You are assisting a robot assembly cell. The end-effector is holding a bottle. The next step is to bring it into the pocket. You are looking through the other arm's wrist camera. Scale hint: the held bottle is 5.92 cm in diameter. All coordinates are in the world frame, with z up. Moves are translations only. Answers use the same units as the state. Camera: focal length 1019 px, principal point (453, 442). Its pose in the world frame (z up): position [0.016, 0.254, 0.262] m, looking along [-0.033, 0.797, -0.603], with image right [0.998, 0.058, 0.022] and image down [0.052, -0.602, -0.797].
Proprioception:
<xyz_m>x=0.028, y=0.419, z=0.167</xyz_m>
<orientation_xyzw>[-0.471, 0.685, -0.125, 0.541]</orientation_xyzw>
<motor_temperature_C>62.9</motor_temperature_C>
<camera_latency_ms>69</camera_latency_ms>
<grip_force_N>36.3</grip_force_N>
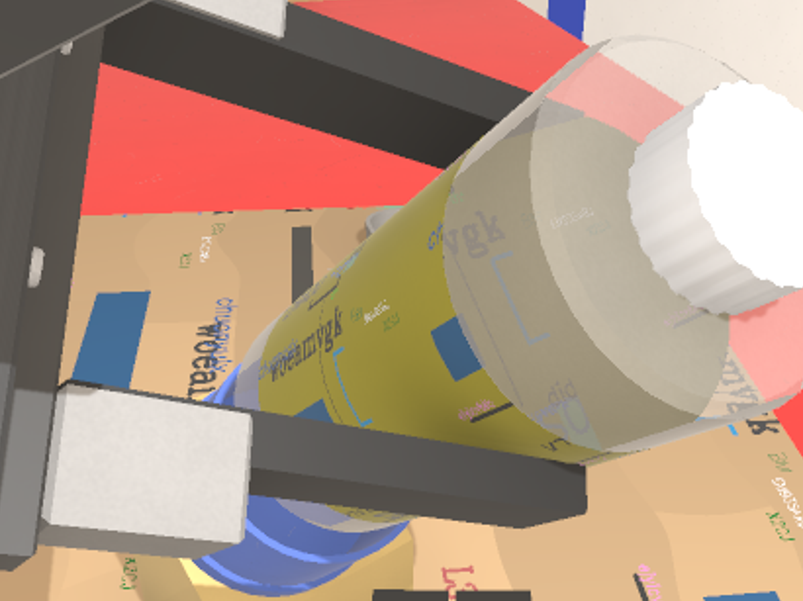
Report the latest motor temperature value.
62.9 C
